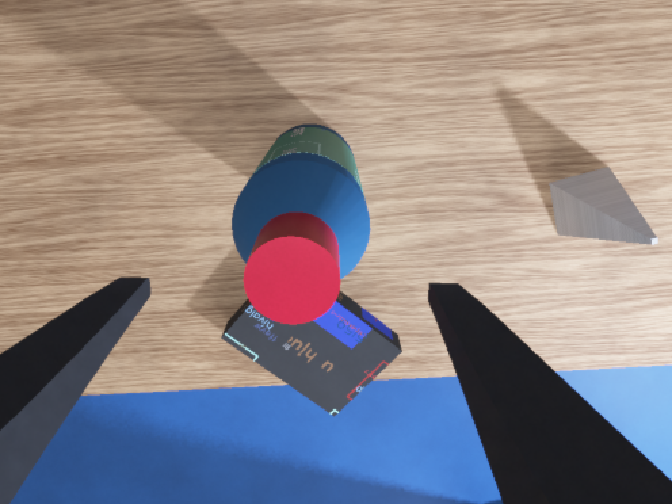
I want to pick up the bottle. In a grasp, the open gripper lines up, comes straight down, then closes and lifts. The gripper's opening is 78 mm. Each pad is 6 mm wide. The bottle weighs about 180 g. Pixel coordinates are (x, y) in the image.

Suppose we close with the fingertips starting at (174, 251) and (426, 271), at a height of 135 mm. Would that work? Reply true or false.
true
